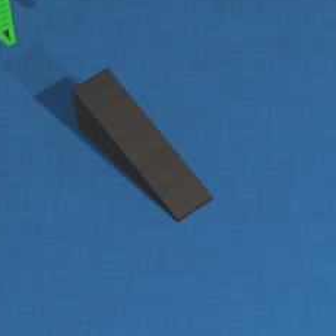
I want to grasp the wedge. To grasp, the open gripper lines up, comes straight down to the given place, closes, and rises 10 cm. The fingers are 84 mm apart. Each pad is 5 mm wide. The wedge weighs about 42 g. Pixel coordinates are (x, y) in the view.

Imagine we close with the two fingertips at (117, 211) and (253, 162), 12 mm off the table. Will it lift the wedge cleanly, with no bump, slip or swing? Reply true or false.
false
